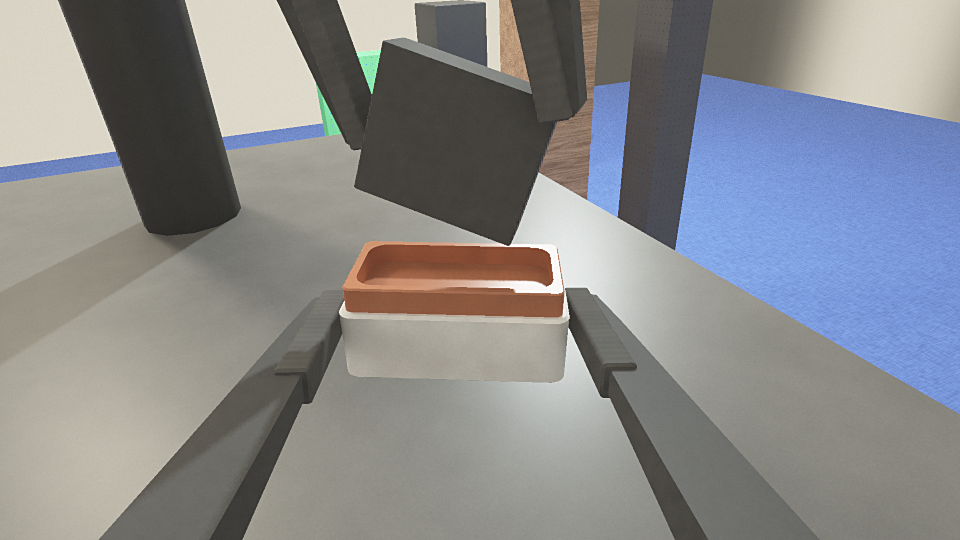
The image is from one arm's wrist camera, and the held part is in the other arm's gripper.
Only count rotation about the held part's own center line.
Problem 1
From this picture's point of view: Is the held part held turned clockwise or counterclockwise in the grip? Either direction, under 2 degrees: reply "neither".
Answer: counterclockwise

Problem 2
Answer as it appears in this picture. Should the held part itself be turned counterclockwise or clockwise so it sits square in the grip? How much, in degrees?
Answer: 19 degrees clockwise

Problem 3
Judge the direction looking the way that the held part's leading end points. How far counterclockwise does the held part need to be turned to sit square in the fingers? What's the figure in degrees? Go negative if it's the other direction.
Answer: -19
